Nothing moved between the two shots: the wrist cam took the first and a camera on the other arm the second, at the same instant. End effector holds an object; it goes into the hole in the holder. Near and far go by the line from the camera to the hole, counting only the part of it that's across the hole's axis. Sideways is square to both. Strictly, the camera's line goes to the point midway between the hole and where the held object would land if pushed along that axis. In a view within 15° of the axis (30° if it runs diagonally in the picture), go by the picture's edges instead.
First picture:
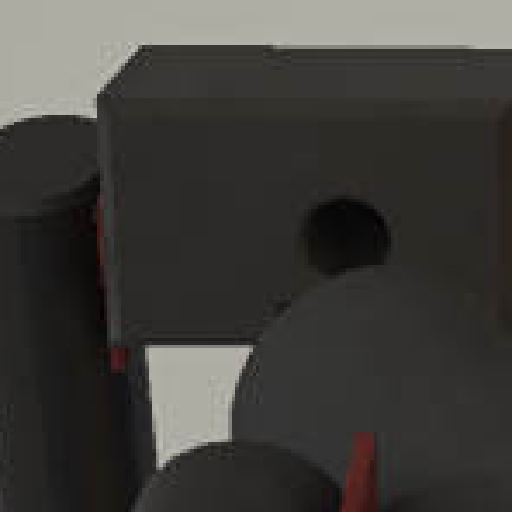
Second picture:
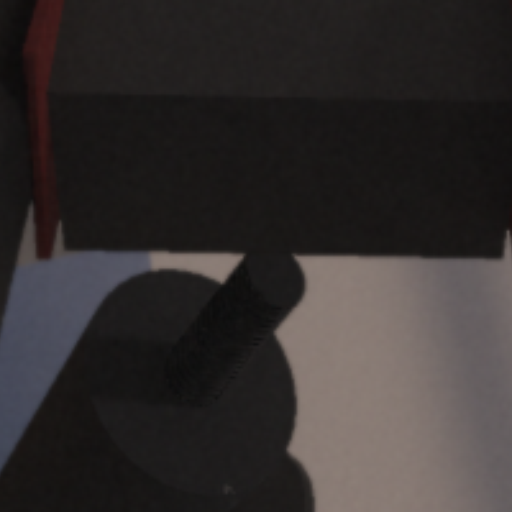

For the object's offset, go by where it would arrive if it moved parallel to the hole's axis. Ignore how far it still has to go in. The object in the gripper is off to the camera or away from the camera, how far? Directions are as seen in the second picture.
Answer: To the camera, 3.8 mm.

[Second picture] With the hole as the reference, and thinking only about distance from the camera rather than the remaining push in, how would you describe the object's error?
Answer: Closer to the camera than the target

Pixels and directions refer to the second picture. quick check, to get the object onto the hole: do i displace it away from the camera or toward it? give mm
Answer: away from the camera, 3.8 mm

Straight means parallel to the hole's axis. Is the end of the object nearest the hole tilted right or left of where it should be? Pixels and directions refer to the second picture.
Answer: right

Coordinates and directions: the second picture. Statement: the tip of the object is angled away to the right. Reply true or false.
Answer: true

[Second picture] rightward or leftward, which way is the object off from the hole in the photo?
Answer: rightward
